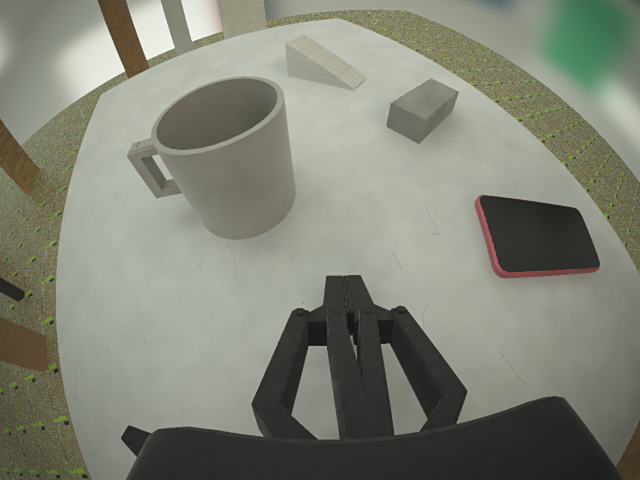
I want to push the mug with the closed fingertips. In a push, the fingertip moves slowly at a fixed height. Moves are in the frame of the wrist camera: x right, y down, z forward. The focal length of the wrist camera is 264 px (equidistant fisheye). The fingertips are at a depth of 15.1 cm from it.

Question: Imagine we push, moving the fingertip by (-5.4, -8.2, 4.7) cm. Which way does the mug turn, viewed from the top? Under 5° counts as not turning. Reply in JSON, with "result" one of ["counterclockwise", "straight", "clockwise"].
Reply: {"result": "counterclockwise"}

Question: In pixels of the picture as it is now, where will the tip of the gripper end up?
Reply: (268, 169)

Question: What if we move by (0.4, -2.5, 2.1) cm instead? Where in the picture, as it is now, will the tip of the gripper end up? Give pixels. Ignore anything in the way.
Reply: (346, 242)

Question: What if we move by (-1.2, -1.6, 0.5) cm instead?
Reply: (322, 257)

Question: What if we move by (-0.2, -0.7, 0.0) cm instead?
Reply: (339, 273)
